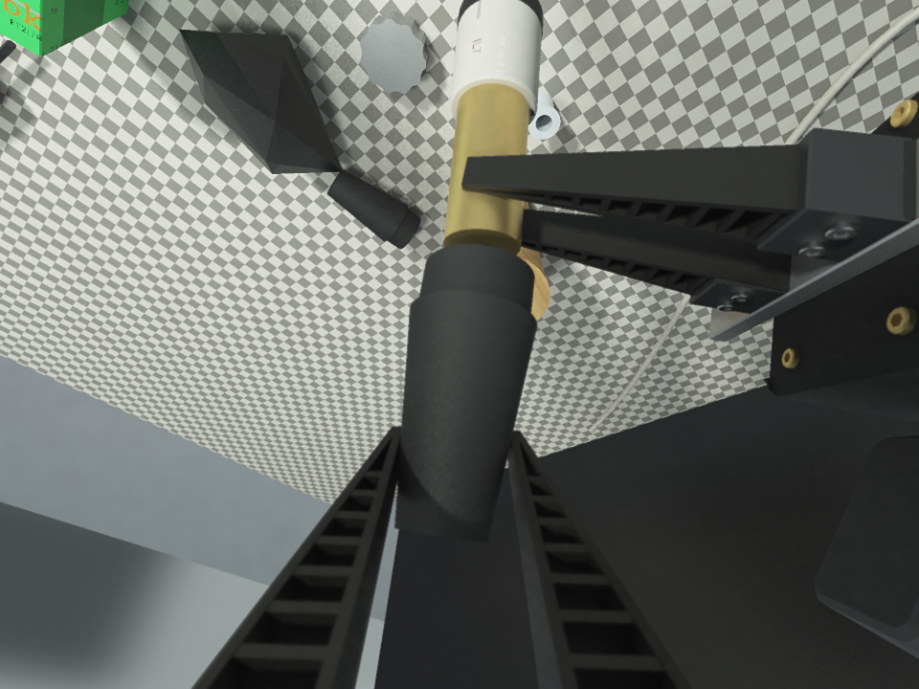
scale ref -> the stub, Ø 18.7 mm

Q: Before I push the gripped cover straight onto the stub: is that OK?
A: Not yet. Swing the gripped cover's tail end 3° right and 7° away from the camera, pivoting on its leading end. Move the gripped cover 3.1 mm towards the camera. Then push it straight on.
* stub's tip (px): (481, 246)
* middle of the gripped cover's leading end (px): (479, 273)
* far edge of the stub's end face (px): (480, 261)
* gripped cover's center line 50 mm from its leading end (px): (448, 483)
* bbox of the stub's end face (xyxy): [443, 228, 520, 261]
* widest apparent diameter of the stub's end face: 77 px
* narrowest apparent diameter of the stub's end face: 33 px
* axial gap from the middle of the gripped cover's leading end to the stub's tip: 5.7 mm
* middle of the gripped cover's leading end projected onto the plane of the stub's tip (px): (481, 251)
